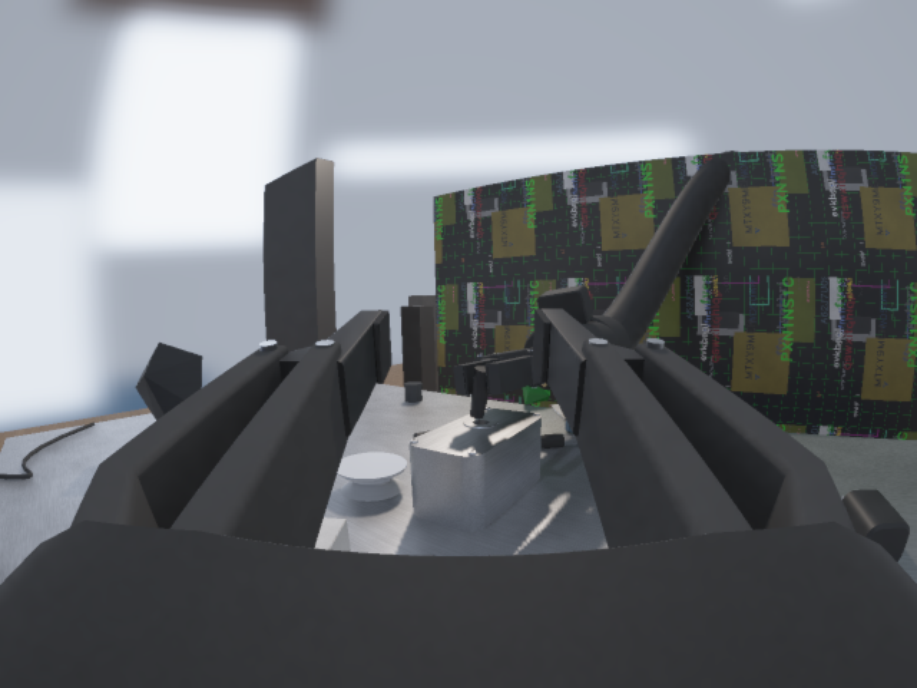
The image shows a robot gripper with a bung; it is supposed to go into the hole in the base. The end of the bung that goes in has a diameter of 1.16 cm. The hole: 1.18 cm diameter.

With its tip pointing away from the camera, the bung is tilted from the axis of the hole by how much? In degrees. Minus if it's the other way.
9

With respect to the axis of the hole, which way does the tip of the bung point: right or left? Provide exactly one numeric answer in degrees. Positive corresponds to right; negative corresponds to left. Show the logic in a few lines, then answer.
Tip at (476, 415)
30 mm back along its center line: (483, 374)
If it were straight, that would be at (475, 372)
The difference has a component of 7.4 px right
At about 1.51 px/mm, that's 7.4 / 1.51 = 4.9 mm
Its rear end leans asin(4.9 / 30) = 9° that way, so its tip points left
=> -9

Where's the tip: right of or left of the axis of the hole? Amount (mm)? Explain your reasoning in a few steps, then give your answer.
Tip at (476, 415), hole at (480, 422)
Gap along the axis ≈ 6.0 mm
Pushed straight in, it lands at (476, 424)
Its miss has a component of 4.0 px left
Scale that way ≈ 1.45 px/mm
Offset = 4.0 / 1.45 = 2.8 mm
=> 2.8 mm left
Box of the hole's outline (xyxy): [472, 420, 489, 424]
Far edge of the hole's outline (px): (480, 420)
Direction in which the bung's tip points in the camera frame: [-0.13, 0.96, 0.26]
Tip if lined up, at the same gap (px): (480, 414)
